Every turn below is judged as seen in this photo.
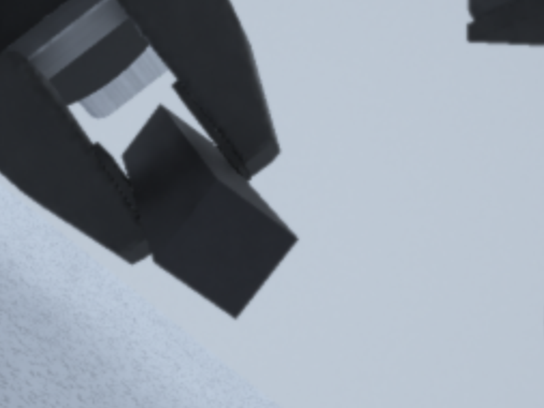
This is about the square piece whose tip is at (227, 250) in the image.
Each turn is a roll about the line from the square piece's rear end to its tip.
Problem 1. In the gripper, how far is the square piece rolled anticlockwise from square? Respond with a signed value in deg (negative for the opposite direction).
15.9
